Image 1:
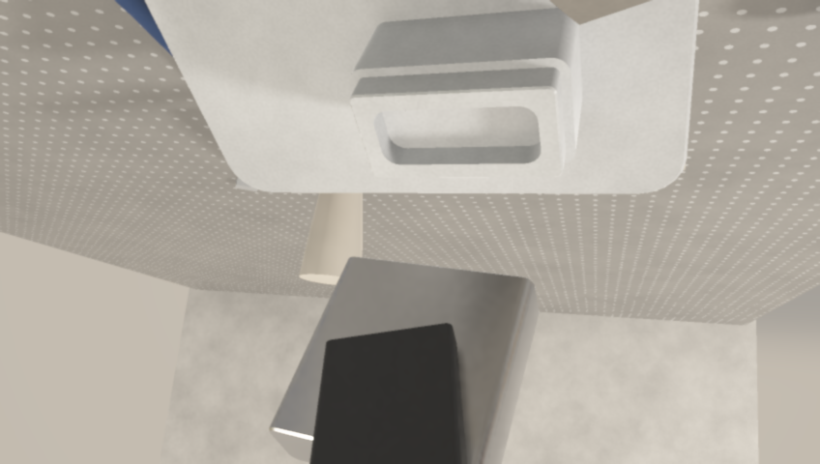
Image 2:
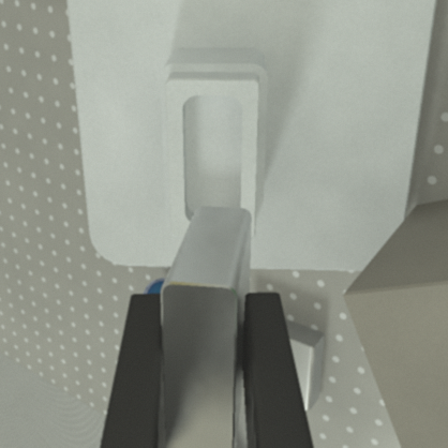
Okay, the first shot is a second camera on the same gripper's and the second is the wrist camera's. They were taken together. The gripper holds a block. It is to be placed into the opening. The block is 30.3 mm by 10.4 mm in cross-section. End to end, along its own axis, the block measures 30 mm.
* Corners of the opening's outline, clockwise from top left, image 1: (369, 111), (536, 105), (542, 163), (385, 165)
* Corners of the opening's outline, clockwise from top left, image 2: (182, 95), (242, 95), (240, 225), (185, 224)
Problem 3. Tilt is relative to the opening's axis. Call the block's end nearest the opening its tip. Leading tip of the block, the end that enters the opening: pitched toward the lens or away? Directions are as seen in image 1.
Toward the lens
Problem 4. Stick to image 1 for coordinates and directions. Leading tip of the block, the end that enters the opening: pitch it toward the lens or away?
Away
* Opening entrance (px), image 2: (212, 163)
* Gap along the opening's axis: 43 mm
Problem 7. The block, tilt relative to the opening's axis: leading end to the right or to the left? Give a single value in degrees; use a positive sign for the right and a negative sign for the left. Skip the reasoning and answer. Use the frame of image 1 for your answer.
4
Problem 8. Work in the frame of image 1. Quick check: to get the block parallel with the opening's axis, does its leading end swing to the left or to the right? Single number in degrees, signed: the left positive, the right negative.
4
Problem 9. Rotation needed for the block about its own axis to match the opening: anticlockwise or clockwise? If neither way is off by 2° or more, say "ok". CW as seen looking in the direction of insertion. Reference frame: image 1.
ok
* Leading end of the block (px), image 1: (441, 285)
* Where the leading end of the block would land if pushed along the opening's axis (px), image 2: (227, 189)
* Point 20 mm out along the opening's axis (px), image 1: (434, 203)
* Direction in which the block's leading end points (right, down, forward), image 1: [0.31, -0.76, 0.57]
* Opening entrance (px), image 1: (455, 137)
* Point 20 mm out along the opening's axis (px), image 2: (208, 197)
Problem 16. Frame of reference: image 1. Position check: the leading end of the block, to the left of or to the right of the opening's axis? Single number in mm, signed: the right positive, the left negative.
5
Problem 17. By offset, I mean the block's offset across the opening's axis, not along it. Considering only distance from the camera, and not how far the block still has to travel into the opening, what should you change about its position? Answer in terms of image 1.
Move it farther from the camera
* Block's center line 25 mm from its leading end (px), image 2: (203, 360)
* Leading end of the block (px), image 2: (222, 282)
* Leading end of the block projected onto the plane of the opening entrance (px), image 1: (486, 121)
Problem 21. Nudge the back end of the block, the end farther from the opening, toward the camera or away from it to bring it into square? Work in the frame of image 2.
Away from it
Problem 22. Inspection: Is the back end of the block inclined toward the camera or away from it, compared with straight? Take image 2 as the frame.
The back end is inclined 5° toward the camera.
